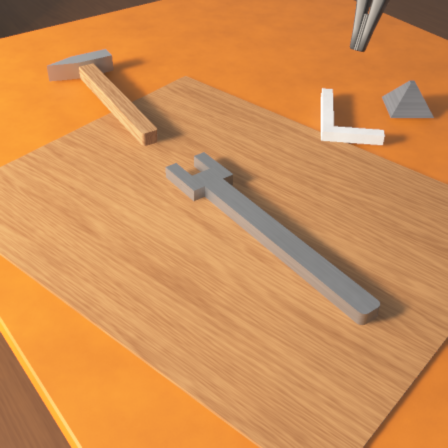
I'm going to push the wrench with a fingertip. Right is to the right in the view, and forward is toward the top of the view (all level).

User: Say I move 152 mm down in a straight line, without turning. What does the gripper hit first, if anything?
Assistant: Nothing
